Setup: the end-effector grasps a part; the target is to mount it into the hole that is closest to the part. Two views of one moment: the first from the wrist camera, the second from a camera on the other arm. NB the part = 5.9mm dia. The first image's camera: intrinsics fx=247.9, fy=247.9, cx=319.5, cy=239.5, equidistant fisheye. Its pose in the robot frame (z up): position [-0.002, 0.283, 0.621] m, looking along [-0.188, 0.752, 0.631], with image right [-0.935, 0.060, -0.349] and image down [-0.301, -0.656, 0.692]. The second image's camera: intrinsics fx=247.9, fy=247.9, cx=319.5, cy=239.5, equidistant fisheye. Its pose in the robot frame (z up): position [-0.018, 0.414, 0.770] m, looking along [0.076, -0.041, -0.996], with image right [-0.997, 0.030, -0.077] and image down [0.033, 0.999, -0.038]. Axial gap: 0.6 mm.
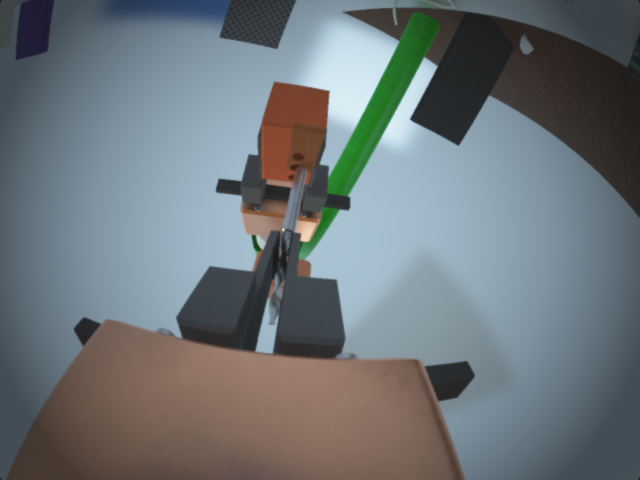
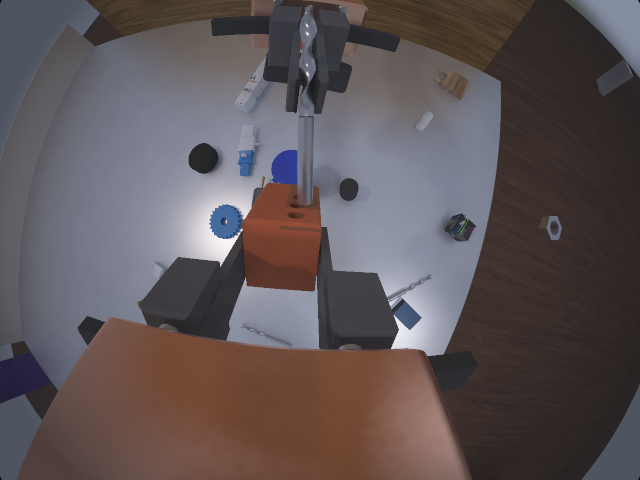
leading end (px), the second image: (305, 203)
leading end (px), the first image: (301, 169)
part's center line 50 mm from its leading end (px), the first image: (281, 267)
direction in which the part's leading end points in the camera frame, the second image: [-0.03, 0.86, 0.50]
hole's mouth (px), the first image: (295, 168)

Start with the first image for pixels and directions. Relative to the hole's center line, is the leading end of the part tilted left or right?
right

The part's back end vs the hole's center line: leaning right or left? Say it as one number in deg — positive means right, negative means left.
-4.2
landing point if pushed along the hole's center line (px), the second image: (305, 205)
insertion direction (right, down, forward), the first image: [0.07, -0.95, 0.29]
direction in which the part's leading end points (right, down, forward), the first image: [0.15, -0.95, 0.28]
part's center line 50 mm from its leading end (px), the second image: (307, 71)
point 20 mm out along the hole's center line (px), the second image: (301, 154)

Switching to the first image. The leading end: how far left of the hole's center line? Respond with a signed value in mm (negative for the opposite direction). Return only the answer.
-3

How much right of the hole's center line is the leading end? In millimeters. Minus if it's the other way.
3
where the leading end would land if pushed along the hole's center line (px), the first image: (301, 168)
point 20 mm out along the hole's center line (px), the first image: (290, 203)
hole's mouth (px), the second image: (297, 205)

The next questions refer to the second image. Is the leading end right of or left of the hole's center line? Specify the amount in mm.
right, 3 mm

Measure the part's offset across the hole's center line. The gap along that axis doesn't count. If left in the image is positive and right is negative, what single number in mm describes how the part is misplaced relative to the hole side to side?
-3 mm
